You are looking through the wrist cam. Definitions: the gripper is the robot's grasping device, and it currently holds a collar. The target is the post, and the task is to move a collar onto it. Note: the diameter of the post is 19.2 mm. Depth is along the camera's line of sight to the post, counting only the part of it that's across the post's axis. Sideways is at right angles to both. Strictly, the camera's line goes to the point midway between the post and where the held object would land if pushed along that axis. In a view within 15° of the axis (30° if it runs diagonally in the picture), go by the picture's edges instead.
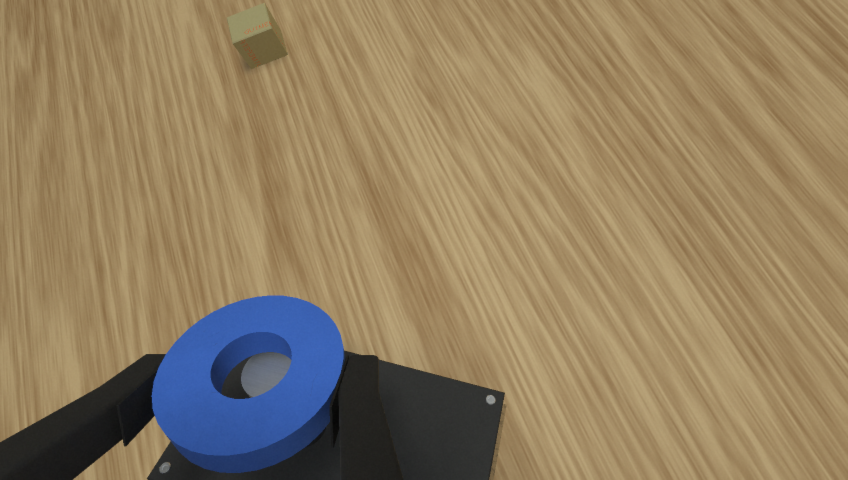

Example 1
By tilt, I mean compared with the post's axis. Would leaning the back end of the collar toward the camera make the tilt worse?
No
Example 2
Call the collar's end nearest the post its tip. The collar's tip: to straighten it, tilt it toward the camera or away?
Away, by 3.9°.
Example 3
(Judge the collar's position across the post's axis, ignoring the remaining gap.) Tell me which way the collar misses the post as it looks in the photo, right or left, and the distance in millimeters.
Left, 4.3 millimeters
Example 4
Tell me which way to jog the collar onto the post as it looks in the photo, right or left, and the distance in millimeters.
Right, 4.3 millimeters
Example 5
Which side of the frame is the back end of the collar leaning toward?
Right
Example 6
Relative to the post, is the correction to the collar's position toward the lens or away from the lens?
Away from the lens
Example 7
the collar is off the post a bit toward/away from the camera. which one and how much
toward, 4.2 mm
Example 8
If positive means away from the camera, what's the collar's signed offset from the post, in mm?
-4.2 mm
